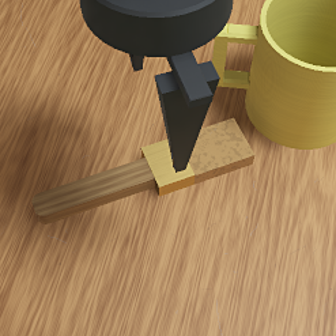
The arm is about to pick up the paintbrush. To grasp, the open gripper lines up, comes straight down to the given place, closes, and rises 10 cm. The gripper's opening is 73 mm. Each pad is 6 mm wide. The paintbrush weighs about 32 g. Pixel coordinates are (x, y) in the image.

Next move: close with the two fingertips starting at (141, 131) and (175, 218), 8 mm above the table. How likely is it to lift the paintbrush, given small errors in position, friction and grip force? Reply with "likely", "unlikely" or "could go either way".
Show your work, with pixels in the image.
Way in: clear.
The fingers overlap it by 5 mm from their tips.
Width at the pads: 33 mm
Once gripped, the pads press on it head-on.
Weight: about 32 g
Center of mass: (154, 170), 1 mm horizontally from the middle of where it's gripped
The pads can hold that.
Answer: likely
